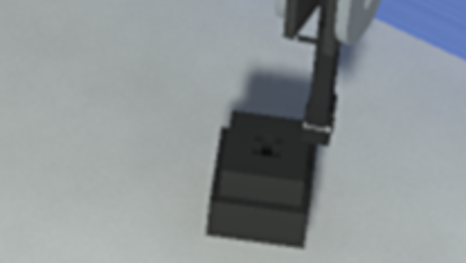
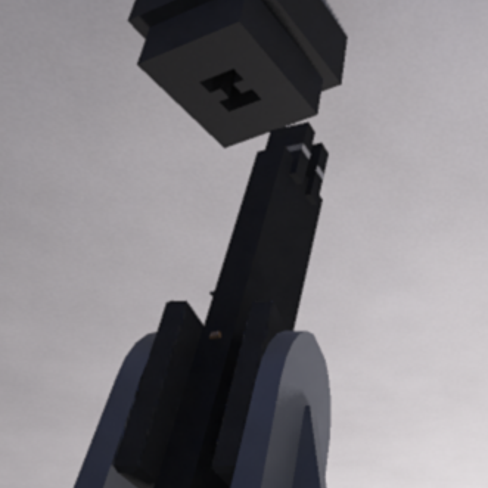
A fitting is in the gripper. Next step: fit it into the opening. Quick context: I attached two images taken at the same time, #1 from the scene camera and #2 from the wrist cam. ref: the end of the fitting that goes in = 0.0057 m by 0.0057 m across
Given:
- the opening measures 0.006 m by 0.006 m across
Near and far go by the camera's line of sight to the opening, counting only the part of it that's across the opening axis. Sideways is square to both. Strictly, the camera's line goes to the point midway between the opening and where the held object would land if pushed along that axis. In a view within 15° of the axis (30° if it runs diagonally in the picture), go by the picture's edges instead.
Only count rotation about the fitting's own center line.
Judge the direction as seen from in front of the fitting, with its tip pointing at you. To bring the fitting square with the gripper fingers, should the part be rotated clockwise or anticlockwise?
anticlockwise

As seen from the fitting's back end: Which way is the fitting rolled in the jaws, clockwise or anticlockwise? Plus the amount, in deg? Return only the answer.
15° anticlockwise

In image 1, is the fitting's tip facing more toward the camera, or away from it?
away

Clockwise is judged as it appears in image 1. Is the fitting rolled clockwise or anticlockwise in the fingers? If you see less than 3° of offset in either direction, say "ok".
anticlockwise

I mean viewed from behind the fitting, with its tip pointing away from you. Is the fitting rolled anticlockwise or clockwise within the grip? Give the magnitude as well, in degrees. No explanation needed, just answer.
15° anticlockwise
